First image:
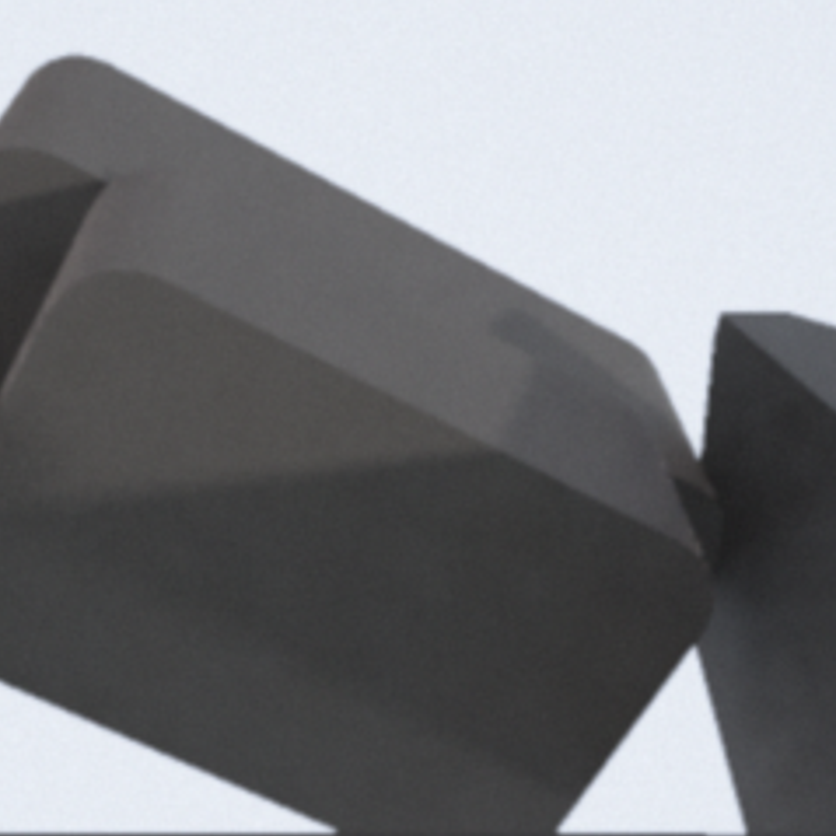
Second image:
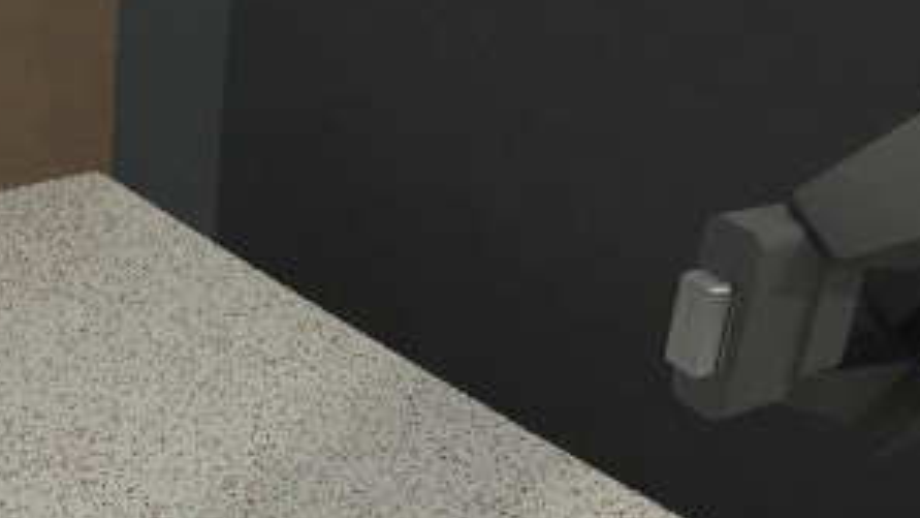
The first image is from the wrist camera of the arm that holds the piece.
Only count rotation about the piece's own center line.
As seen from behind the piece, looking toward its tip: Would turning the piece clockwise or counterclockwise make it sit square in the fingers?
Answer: counterclockwise

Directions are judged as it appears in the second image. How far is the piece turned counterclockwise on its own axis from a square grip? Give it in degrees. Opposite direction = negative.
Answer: 28

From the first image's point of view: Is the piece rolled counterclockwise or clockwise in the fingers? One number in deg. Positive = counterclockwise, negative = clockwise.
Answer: -28

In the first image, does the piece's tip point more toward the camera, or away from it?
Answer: away
